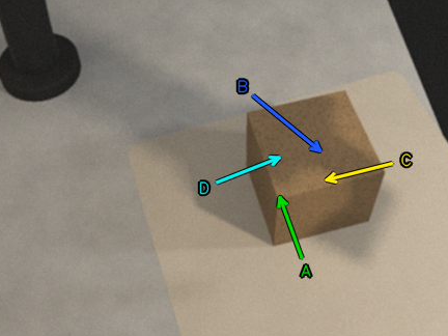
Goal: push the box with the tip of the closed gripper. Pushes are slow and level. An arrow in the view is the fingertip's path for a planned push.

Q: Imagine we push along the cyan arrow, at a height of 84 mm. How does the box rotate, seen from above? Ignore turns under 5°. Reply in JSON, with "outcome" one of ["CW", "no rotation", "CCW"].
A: {"outcome": "no rotation"}
